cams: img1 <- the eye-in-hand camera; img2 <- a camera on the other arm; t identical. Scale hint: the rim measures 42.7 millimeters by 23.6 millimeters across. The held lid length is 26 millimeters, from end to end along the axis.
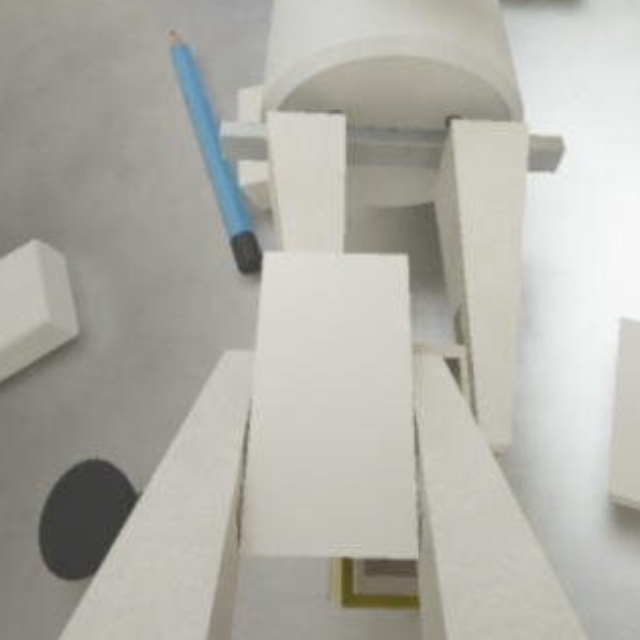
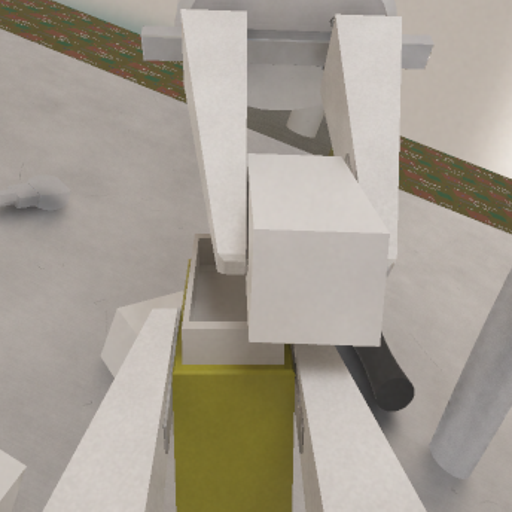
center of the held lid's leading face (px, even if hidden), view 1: (332, 411)
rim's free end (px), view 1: (416, 457)
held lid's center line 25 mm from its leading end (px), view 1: (332, 388)
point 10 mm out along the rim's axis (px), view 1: (423, 450)
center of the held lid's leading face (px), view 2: (299, 281)
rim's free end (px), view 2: (232, 274)
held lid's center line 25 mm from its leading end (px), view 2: (305, 188)
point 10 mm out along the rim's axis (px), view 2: (232, 239)
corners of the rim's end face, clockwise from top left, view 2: (194, 233), (270, 233), (284, 328), (181, 328)
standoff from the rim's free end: 2.5 mm
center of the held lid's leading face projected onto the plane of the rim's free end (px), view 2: (299, 290)
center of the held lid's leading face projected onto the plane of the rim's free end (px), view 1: (331, 413)
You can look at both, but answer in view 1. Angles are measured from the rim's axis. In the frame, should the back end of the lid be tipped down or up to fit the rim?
up
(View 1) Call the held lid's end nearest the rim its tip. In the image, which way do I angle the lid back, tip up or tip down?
Tip down
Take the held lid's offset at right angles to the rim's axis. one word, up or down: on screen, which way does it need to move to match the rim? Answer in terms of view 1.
down
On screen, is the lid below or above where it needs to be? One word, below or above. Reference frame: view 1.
above
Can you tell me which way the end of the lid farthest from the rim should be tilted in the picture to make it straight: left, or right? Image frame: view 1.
Right
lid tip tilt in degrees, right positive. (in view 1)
2
